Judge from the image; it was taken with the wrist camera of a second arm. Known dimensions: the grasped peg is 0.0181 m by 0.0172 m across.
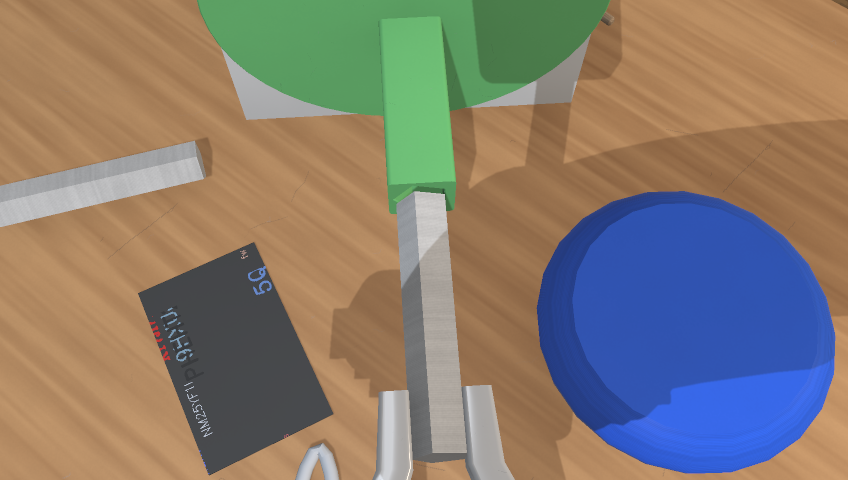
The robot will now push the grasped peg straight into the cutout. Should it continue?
Yes. It's lined up and straight, so guide it straight in.
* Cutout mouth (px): [421, 198]
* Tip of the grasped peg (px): [422, 202]
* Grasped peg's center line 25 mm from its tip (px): [427, 267]
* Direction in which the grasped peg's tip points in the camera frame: [-0.07, -0.91, 0.41]
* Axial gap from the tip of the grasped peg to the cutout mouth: 1.8 mm
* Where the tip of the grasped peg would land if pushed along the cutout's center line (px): [422, 198]
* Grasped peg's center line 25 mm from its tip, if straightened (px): [427, 267]
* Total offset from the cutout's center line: 0.2 mm
